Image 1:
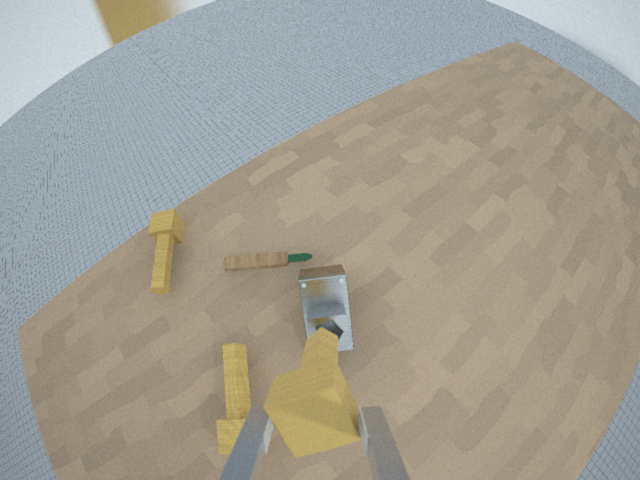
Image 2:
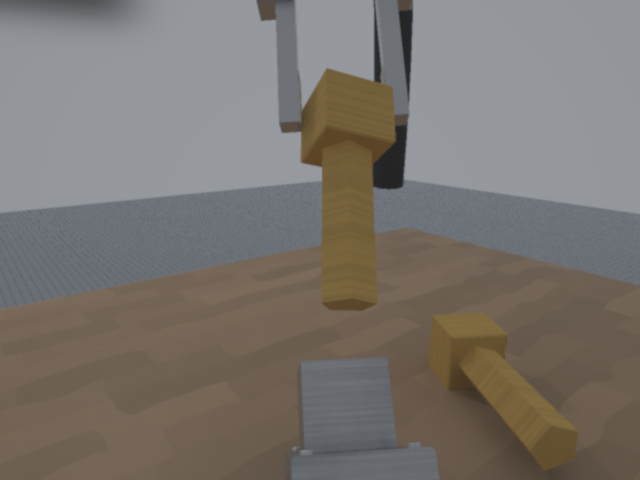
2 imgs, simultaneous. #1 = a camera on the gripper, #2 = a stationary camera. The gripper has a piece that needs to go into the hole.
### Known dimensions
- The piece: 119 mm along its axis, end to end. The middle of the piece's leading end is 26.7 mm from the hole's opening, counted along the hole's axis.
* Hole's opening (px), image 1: (328, 334)
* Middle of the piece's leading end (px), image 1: (322, 341)
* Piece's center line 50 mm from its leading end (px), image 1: (319, 368)
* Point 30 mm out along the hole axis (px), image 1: (330, 347)
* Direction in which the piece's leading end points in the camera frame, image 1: [0.05, -0.07, 1.00]
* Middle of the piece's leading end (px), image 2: (348, 305)
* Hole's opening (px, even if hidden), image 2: (339, 365)
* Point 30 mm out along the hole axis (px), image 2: (334, 301)
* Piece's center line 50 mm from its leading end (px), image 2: (346, 208)
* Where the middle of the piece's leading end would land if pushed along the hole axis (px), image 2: (353, 363)
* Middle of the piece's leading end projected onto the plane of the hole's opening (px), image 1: (322, 330)
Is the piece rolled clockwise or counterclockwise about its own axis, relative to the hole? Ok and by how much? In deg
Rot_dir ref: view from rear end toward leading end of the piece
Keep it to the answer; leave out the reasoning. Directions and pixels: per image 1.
Counterclockwise, 16°
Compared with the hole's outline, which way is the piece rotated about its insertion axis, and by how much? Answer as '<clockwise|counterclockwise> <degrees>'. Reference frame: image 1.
counterclockwise 16
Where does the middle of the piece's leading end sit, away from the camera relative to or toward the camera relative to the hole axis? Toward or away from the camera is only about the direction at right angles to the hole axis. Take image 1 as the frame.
Toward
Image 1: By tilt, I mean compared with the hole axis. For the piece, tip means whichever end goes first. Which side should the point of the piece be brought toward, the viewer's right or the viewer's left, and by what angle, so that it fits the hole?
The viewer's left, 4°
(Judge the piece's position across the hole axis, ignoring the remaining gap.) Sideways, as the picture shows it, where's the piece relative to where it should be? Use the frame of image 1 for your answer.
Too far left
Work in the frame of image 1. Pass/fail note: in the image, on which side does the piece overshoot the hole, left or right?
Left
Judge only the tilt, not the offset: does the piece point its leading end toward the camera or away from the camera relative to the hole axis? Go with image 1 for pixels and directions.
Away
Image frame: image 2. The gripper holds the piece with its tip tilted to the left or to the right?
The tip is tilted to the left.
